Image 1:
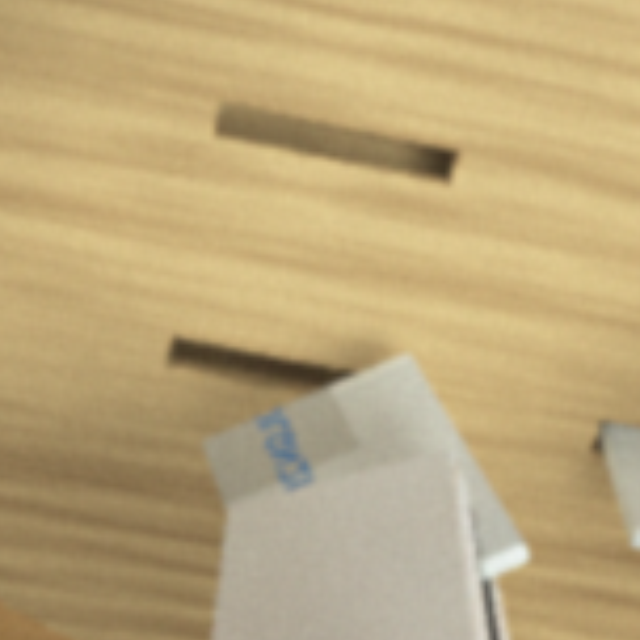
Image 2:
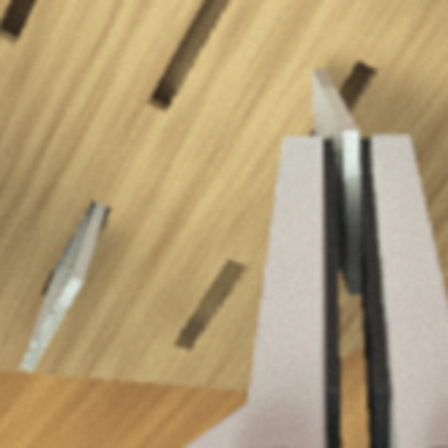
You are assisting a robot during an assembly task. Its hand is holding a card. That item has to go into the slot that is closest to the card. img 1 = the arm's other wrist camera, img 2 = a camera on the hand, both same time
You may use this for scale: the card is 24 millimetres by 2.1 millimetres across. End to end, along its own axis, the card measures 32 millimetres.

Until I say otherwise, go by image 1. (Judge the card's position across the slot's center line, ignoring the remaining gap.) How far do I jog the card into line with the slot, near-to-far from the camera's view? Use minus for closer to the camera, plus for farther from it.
+3.3 mm
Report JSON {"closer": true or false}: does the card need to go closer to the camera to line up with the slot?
{"closer": false}
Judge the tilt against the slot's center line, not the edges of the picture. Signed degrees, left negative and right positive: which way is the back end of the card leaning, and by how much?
+17°
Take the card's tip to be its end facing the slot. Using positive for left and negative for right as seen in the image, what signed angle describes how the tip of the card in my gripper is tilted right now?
17°
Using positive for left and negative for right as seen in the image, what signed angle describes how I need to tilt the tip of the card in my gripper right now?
-17°
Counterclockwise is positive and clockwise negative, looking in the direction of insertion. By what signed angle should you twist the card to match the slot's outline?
-30°
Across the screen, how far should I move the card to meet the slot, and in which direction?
3.2 mm to the left
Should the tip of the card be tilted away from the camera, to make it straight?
Yes
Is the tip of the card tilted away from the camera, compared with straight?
No
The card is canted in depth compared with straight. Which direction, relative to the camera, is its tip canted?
Toward the camera
